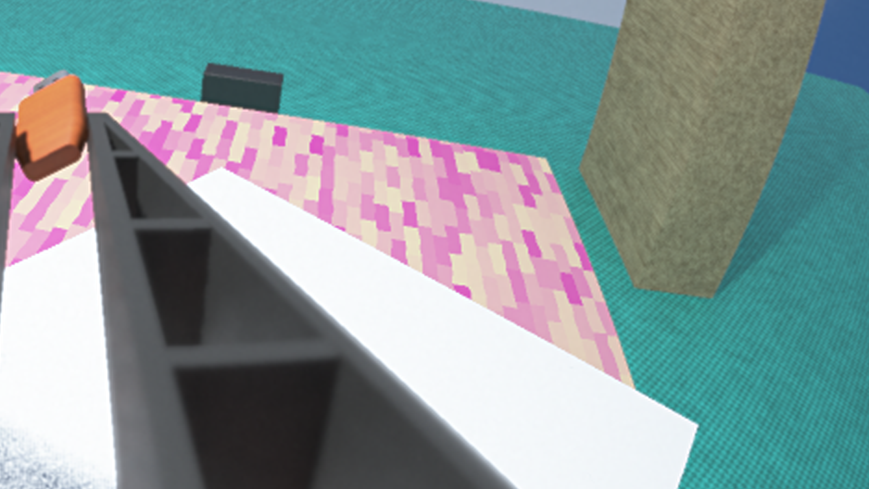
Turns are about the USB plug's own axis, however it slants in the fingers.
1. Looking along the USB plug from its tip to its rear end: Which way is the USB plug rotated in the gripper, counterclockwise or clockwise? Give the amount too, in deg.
Clockwise, 31°

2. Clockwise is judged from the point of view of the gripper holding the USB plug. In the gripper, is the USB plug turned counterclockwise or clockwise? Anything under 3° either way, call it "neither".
Counterclockwise

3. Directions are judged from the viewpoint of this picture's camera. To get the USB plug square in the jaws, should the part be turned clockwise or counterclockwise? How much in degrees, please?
Clockwise, 31°

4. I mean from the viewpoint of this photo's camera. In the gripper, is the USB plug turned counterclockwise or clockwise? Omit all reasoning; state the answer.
Counterclockwise
